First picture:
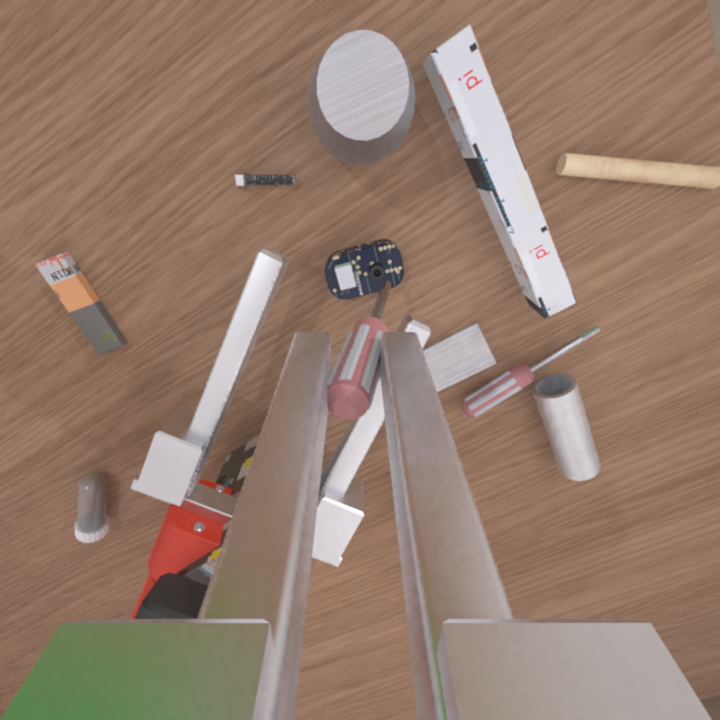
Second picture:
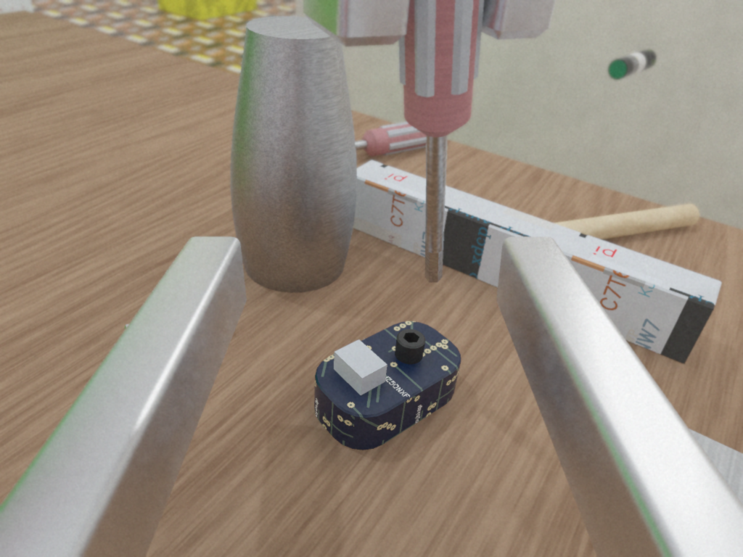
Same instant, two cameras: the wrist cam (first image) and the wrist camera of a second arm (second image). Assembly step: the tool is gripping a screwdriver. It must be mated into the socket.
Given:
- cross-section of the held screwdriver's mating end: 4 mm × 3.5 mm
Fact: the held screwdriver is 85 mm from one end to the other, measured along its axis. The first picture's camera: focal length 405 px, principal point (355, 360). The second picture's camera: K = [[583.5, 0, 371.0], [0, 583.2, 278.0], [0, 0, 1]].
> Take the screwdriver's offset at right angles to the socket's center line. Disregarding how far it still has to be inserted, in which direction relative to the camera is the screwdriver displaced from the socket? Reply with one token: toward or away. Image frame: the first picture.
away

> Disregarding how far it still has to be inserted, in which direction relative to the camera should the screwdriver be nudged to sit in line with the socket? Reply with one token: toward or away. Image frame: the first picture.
toward

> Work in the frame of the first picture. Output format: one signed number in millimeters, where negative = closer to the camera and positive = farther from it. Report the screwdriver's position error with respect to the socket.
1

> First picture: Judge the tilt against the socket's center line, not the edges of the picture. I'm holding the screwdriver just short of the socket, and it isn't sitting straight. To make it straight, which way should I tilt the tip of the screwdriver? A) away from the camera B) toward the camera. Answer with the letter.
A

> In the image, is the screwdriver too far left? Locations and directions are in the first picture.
No

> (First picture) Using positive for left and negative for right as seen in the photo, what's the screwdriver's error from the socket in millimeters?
-3 mm

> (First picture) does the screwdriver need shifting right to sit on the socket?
no

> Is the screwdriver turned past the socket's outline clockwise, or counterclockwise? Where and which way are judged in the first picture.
clockwise

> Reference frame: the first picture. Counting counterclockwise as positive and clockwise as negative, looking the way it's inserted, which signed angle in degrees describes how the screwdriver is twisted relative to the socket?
-15°

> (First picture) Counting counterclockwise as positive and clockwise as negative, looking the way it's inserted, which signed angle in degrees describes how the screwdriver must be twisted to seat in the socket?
15°

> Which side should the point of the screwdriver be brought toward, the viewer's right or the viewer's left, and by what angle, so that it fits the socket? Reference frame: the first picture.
The viewer's left, 13°

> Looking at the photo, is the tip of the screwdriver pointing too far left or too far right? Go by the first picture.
It's pointing too far right.

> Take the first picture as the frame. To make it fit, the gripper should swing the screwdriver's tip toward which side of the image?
Left
